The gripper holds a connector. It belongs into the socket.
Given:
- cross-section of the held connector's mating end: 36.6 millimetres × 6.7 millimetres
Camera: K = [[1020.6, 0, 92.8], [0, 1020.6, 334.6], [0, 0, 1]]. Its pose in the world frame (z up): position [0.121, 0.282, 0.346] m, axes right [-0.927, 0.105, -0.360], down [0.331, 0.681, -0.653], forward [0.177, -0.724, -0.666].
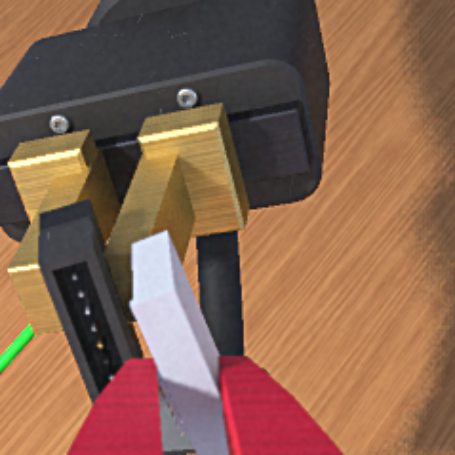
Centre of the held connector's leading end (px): (186, 322)
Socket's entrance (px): (97, 341)
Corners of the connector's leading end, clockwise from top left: (132, 243), (167, 229), (236, 396), (203, 408)
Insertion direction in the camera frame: [-0.03, -0.54, 0.84]
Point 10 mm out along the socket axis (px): (99, 370)
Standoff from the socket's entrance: 13.5 mm
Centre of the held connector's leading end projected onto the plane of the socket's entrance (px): (178, 286)
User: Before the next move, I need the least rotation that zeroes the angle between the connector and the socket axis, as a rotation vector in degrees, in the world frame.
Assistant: [-7, 0, 1]
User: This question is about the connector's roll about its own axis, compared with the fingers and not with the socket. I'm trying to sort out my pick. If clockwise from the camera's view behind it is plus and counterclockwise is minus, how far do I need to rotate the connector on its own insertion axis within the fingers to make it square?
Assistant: 21°
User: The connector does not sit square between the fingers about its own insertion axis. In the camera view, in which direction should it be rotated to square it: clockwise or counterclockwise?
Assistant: Clockwise
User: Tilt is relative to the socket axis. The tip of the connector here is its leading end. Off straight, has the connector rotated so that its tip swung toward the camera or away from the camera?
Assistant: Away from the camera
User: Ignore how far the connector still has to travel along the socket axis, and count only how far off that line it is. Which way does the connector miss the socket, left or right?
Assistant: right
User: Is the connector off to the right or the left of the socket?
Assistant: It's off to the right.
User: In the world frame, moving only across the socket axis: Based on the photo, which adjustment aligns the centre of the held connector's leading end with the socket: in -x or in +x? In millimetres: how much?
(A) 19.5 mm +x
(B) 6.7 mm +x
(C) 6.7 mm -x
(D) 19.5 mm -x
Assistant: A
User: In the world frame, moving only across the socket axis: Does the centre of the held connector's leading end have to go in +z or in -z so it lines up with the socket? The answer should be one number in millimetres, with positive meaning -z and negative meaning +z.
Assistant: 5.7
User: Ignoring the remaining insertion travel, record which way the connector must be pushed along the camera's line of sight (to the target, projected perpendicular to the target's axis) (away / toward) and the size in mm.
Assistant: Away, 10.4 mm
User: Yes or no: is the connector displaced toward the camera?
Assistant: Yes
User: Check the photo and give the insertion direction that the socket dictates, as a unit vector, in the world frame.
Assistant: [0.00, -0.98, -0.19]
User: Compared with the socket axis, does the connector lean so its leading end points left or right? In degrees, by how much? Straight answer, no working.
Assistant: Right, 2 degrees
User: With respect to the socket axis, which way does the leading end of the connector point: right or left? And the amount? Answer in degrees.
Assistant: Right, 2 degrees
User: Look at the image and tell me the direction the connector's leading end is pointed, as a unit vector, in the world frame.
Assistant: [-0.01, -0.95, -0.32]
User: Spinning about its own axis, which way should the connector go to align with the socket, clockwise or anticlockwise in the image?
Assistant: It should go clockwise.
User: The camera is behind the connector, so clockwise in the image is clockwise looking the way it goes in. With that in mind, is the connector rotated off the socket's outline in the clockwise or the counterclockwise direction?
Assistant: It's rotated off in the counterclockwise direction.
